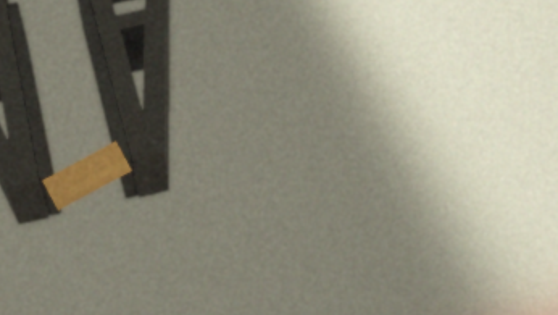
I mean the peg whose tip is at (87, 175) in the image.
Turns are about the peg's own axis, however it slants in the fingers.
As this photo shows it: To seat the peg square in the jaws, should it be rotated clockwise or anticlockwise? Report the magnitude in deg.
clockwise, 15.6°
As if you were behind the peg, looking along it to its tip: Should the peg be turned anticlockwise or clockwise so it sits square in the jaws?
anticlockwise
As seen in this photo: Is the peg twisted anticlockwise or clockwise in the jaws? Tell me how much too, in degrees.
anticlockwise, 15.6°
